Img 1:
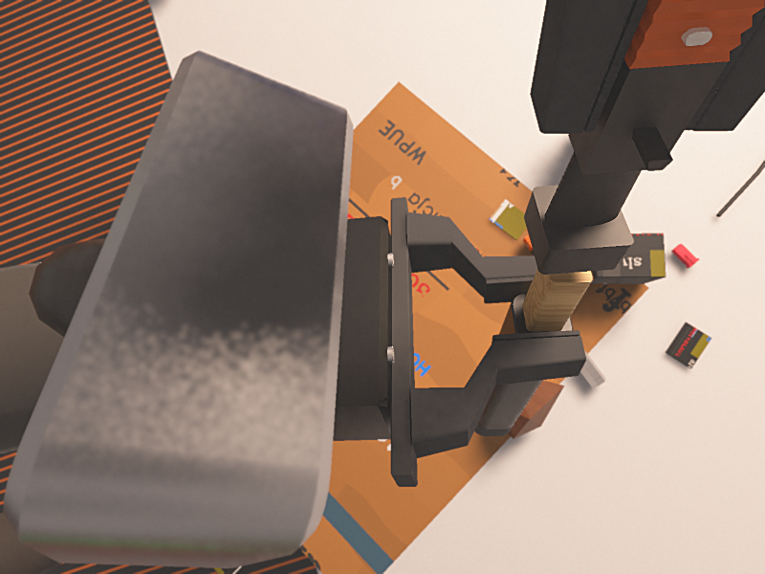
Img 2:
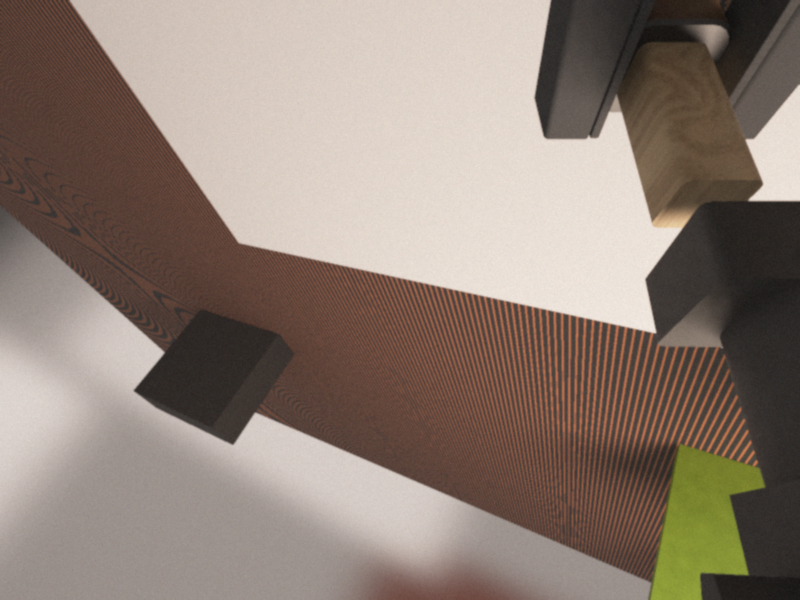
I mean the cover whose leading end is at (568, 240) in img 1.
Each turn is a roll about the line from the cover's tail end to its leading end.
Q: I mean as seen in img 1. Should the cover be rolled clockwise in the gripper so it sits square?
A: Yes
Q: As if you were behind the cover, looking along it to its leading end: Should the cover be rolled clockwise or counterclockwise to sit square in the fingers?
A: Clockwise
